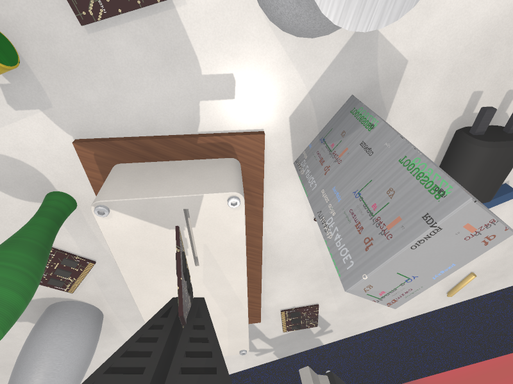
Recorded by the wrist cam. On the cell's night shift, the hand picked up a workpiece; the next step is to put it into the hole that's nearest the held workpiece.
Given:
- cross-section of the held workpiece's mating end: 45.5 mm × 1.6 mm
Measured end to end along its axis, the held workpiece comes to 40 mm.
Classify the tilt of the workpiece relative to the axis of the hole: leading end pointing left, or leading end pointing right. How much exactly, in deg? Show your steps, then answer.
Leading end at (183, 253)
20 mm back along its center line: (185, 291)
If it were straight, that would be at (178, 289)
The difference has a component of 7.2 px right
At about 2.32 px/mm, that's 7.2 / 2.32 = 3.1 mm
Its back end leans asin(3.1 / 20) = 9° that way, so its leading end points left
So: left, 9°

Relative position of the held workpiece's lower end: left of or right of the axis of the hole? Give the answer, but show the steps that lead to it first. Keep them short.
Leading end at (183, 253), hole at (192, 240)
Gap along the axis ≈ 14.8 mm
Pushed straight in, it lands at (186, 232)
Its miss has a component of 6.4 px left
Scale that way ≈ 1.87 px/mm
Offset = 6.4 / 1.87 = 3.4 mm
So: left

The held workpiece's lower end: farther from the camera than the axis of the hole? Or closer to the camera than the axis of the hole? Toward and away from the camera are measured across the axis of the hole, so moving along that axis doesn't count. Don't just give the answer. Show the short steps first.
Leading end at (183, 253), hole at (192, 240)
Gap along the axis ≈ 14.8 mm
Pushed straight in, it lands at (186, 232)
Its miss has a component of 7.6 px closer to the camera
Scale that way ≈ 1.26 px/mm
Offset = 7.6 / 1.26 = 6.0 mm
So: closer

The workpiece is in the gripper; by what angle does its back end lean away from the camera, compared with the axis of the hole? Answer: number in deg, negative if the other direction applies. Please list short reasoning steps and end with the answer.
If it were straight, the workpiece would be seen about 51° from end-on
It's seen about 56° from end-on
Its back end leans 56 - 51 = 5° farther from the camera, so its leading end points closer to the camera
So: 5

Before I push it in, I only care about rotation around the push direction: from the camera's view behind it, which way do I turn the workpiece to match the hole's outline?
Counterclockwise

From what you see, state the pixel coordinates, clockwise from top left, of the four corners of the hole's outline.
(183, 209), (188, 208), (199, 265), (195, 266)

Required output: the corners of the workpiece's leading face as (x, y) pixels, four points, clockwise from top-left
(175, 226), (179, 225), (190, 275), (187, 276)

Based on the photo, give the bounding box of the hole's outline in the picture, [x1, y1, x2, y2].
[183, 208, 199, 266]

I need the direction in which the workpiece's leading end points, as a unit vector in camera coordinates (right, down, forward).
[-0.24, -0.68, 0.70]

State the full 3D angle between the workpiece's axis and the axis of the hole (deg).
10°
